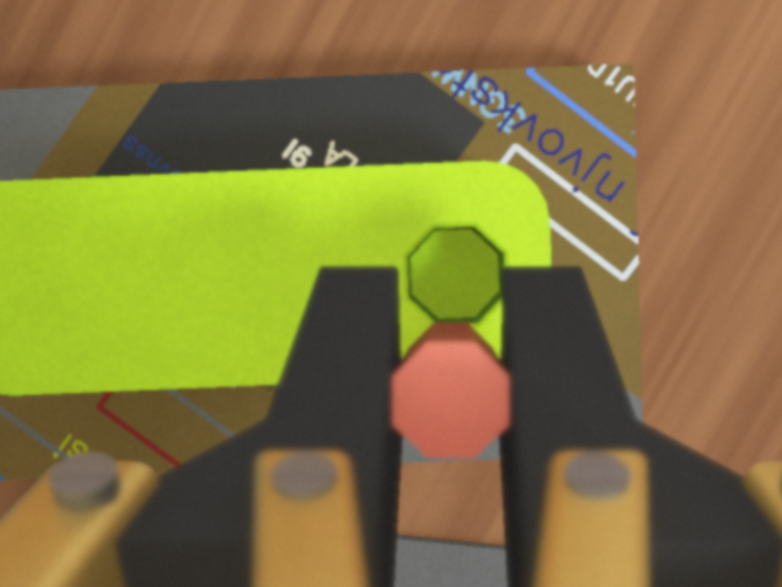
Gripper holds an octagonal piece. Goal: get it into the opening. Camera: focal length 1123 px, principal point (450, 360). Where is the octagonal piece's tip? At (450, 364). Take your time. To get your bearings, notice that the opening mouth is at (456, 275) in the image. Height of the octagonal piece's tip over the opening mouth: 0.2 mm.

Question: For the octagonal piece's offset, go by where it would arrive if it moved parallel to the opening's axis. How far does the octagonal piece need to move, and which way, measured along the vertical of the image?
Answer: 10 mm toward the top
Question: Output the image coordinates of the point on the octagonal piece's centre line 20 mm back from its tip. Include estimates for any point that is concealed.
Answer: (450, 380)
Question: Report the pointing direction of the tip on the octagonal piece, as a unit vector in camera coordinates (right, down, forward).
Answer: [0.00, -0.08, 1.00]
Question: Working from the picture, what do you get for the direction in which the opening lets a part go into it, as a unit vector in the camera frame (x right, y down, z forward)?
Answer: [-0.01, -0.09, 1.00]
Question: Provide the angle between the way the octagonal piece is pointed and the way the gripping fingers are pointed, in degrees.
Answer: 29.8 degrees
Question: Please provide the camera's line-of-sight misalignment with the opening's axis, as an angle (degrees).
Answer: 1.0 degrees
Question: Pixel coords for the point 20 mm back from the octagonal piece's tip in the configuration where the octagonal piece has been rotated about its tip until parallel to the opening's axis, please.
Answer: (451, 383)
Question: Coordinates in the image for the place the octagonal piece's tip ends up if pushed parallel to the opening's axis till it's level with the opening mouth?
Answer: (450, 364)
